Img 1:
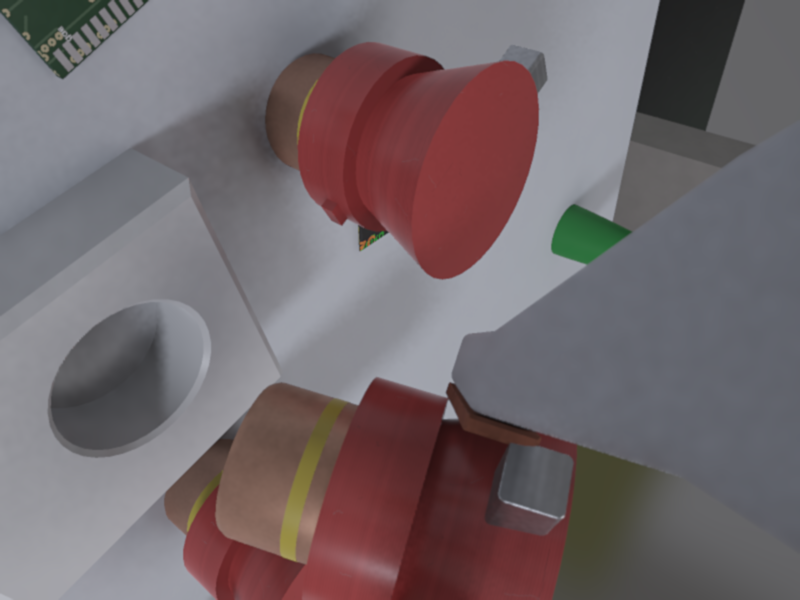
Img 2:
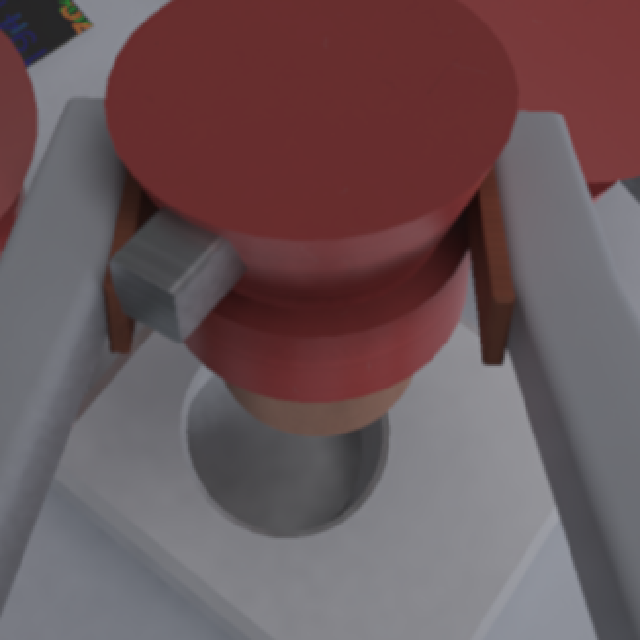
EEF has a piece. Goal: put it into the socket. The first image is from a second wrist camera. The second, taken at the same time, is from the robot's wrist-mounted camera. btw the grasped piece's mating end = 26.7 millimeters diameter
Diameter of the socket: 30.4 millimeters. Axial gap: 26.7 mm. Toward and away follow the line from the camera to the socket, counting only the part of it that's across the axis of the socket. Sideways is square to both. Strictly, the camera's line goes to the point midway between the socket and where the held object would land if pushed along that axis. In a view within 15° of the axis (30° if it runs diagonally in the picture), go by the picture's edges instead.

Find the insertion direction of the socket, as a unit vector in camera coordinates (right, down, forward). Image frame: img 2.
[-0.16, 0.38, 0.91]
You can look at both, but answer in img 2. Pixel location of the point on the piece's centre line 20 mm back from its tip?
[315, 259]
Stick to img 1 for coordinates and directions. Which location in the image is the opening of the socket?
[137, 379]
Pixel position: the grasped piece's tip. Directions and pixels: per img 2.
[317, 355]
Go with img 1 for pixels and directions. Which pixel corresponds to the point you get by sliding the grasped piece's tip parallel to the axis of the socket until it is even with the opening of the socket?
[159, 382]
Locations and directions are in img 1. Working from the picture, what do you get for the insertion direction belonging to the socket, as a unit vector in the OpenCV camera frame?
[-0.77, -0.41, 0.48]
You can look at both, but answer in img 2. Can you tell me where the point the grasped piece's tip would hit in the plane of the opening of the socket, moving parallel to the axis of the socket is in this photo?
[289, 395]
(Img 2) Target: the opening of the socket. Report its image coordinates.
[286, 428]
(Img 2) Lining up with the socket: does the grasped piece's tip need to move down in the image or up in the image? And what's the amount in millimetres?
5 mm down
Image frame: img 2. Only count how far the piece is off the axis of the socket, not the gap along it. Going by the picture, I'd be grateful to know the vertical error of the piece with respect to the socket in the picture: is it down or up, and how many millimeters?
Up, 5 mm
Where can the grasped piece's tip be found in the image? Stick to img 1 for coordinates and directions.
[251, 455]
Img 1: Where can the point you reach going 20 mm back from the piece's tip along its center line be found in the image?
[363, 491]
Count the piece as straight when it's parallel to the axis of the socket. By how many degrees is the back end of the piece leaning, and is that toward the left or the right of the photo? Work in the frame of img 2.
9°, toward the left.
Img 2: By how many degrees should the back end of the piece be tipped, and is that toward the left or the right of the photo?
9°, toward the right.
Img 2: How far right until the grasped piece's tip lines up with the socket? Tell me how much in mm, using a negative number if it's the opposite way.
0
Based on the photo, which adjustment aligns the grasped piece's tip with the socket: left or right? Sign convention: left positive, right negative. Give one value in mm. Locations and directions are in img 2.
0
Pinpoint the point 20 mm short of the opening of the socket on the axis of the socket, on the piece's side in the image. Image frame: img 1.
[206, 435]
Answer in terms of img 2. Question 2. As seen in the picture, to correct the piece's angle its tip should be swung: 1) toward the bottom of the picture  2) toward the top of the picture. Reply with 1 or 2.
2
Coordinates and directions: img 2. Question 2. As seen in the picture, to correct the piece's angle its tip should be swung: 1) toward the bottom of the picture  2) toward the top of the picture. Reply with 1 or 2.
2
